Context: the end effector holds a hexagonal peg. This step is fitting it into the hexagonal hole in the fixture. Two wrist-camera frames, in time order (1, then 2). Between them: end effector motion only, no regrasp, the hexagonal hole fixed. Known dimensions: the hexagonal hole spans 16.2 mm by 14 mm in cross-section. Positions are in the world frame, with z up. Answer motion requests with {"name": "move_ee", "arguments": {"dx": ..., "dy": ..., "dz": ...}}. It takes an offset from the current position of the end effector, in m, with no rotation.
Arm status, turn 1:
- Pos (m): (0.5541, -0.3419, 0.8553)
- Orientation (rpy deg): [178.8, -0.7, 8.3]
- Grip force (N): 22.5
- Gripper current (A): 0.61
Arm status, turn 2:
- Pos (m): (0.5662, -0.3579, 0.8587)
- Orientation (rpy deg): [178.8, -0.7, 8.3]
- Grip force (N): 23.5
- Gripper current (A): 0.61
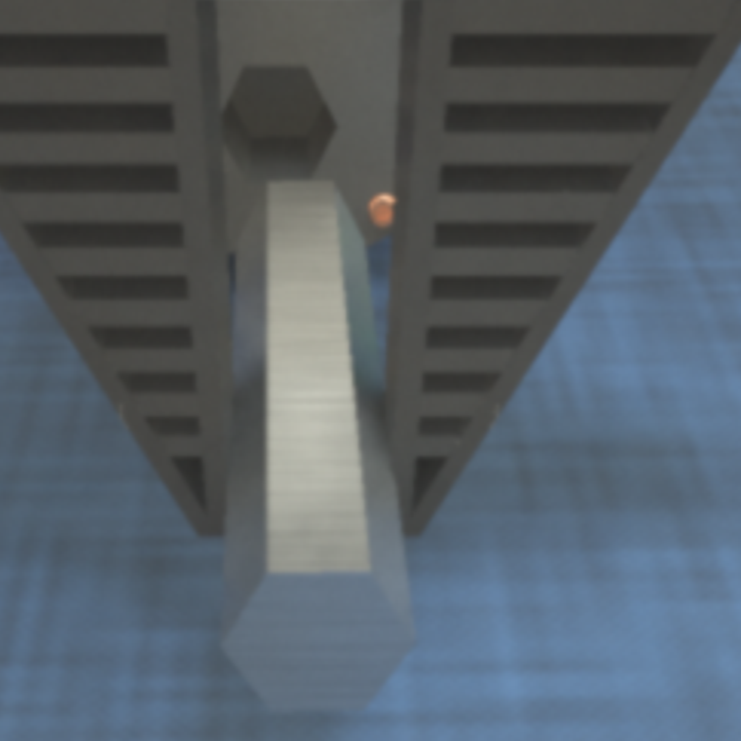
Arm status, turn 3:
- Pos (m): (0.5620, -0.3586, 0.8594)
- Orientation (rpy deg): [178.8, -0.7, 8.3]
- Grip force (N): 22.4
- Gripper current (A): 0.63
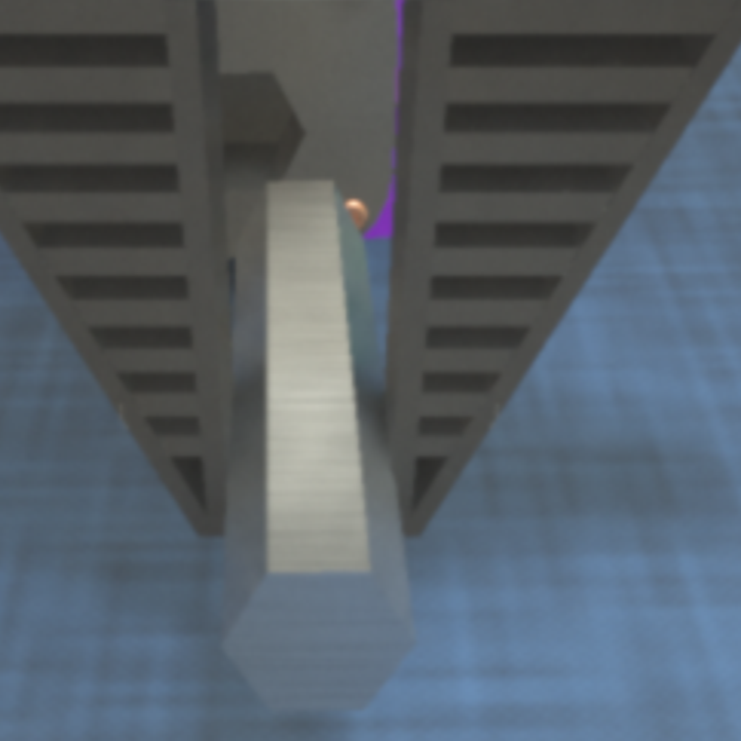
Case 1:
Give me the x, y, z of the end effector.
(0.5620, -0.3586, 0.8594)
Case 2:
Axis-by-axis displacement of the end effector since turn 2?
(-0.0042, -0.0007, 0.0007)
